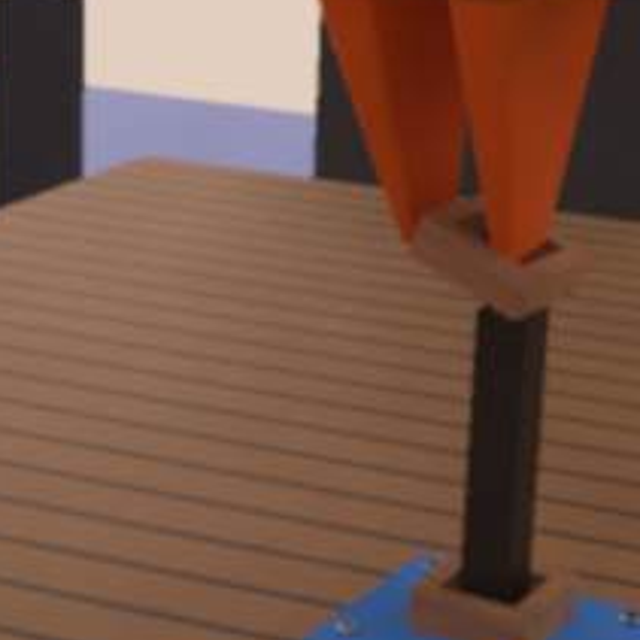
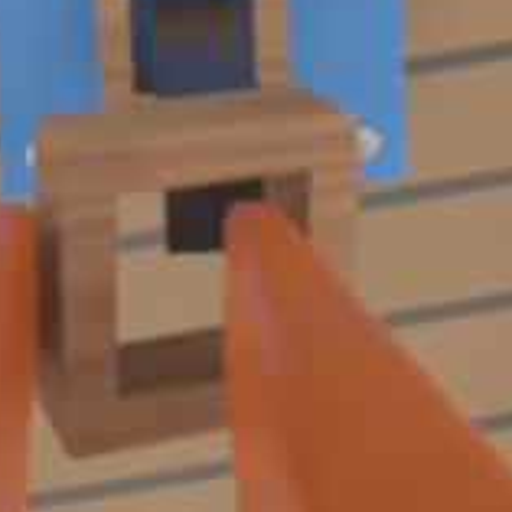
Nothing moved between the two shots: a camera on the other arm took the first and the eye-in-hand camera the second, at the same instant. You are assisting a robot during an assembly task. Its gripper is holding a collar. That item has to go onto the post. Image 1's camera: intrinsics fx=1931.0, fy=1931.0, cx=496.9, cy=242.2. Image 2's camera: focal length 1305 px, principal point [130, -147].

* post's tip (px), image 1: [513, 307]
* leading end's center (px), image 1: [491, 274]
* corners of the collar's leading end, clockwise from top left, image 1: [404, 253], [470, 229], [576, 293], [514, 322]
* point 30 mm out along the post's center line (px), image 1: [525, 133]
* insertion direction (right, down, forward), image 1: [-0.06, 0.97, 0.25]
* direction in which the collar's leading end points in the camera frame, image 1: [-0.36, 0.85, 0.38]
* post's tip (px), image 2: [221, 197]
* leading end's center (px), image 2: [176, 240]
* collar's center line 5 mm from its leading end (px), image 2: [201, 267]
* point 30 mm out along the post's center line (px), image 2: [257, 401]
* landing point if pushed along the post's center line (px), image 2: [173, 212]
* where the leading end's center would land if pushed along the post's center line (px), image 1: [490, 304]
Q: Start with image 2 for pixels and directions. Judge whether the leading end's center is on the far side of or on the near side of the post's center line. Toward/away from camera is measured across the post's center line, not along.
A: far side
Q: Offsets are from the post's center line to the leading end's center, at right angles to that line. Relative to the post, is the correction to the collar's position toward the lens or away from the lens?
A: Toward the lens
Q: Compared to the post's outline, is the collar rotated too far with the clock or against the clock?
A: with
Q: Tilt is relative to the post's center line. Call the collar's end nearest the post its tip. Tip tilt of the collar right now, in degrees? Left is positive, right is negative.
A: +20°
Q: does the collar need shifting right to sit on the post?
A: yes
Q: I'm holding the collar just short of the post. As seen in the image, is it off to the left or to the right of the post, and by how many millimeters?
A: To the left, 4 mm
